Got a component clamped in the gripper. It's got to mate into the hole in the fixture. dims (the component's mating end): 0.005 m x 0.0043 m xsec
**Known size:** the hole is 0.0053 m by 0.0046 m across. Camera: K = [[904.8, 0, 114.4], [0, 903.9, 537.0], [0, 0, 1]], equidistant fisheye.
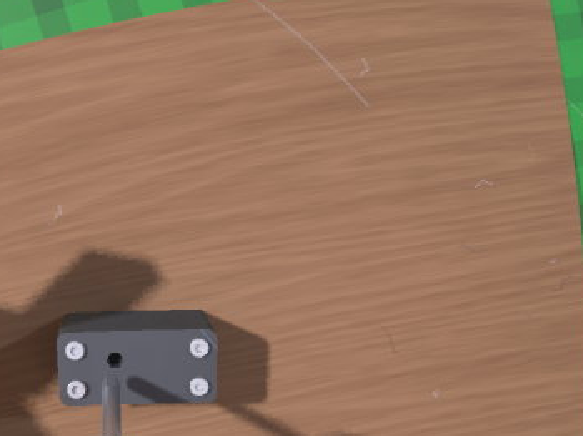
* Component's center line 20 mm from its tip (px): [111, 405]
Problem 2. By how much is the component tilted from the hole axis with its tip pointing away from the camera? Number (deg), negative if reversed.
-3
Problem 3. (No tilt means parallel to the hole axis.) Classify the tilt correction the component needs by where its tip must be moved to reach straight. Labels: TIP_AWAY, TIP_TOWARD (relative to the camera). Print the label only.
TIP_AWAY
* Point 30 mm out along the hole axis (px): [115, 388]
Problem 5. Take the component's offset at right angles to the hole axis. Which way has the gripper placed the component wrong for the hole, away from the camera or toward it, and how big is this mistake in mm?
Away from the camera, 4.1 mm.
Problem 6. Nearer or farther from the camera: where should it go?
nearer
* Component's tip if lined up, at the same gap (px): [115, 368]
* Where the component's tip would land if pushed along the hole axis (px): [111, 373]
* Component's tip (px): [110, 381]
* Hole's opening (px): [115, 360]
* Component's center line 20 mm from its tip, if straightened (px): [110, 402]
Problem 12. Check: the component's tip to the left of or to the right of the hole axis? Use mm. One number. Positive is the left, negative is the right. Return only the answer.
1.2
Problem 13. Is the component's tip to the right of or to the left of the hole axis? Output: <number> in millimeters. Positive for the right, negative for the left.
-1.2
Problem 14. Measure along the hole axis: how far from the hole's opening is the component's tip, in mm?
Hard to tell from nearly end-on: roughly 4 to 33 mm. A side view would settle it.
